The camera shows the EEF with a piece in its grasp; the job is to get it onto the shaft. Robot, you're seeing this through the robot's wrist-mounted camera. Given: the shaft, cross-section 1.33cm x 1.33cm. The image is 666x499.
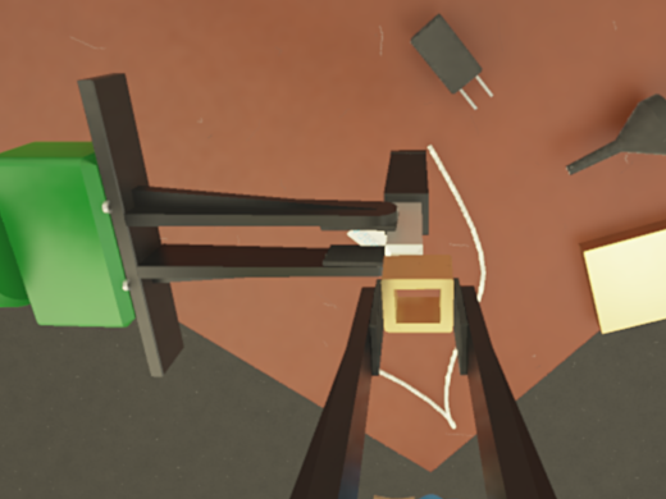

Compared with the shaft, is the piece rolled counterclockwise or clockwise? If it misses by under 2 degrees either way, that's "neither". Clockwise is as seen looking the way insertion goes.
neither
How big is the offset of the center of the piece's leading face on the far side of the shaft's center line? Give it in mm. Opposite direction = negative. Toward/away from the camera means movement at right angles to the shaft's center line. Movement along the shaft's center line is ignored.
-0.1
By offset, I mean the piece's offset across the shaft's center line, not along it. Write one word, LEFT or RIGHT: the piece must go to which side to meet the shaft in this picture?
LEFT
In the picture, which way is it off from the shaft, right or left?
right
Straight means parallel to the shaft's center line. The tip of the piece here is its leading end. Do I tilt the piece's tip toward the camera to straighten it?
No.
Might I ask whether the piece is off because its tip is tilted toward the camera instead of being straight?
Yes
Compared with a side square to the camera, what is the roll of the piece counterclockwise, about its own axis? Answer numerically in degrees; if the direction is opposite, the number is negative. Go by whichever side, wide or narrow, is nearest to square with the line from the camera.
1.8
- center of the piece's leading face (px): (418, 280)
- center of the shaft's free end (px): (404, 264)
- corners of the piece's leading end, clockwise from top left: (383, 254), (451, 254), (450, 305), (387, 305)
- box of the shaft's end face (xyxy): [390, 252, 416, 275]
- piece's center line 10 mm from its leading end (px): (417, 300)
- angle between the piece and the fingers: 14.0 degrees
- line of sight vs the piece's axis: 39.4 degrees
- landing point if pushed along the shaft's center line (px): (418, 264)
